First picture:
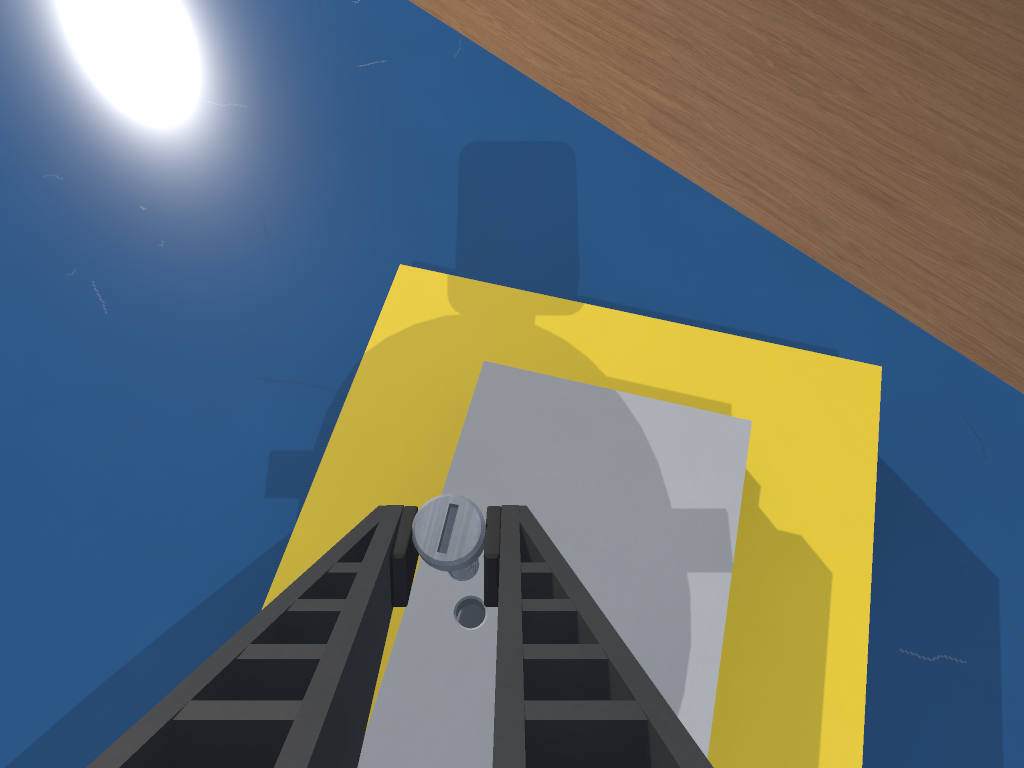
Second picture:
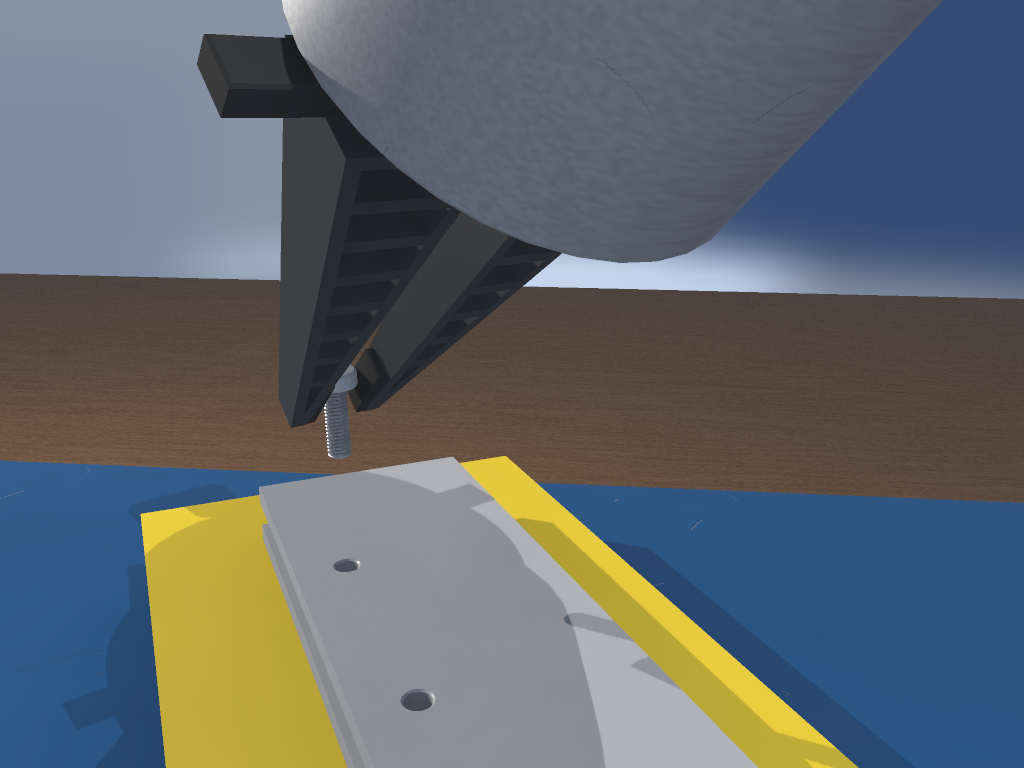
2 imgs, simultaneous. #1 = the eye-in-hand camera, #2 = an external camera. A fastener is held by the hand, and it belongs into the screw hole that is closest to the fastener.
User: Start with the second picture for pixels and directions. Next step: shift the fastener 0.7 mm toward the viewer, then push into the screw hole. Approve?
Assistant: Not yet. Swing the fastener's rear end 4 degrees away from the viewer, pivoting on its leading end. Then make that move, and slide it straight in.

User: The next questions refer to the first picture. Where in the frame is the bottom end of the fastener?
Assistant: (462, 565)

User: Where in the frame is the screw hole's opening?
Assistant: (470, 612)

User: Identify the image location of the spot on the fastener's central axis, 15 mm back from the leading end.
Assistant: (453, 542)

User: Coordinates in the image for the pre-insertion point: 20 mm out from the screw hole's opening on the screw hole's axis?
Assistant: (466, 587)

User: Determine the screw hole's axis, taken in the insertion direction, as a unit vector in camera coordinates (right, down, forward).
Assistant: [0.00, 0.49, 0.87]

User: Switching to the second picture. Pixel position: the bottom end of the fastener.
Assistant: (339, 453)

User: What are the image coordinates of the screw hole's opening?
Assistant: (347, 565)

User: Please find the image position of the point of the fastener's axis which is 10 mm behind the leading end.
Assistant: (336, 417)

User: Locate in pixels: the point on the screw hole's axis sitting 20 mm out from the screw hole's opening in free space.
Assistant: (343, 496)

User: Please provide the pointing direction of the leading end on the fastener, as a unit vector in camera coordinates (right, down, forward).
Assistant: [0.00, 0.93, 0.37]

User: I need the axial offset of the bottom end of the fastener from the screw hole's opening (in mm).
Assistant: 31.4

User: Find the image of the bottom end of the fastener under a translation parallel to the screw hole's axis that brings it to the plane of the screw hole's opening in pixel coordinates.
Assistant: (345, 564)

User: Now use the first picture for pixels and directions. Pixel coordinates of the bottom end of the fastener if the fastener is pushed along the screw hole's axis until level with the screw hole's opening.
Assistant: (470, 608)
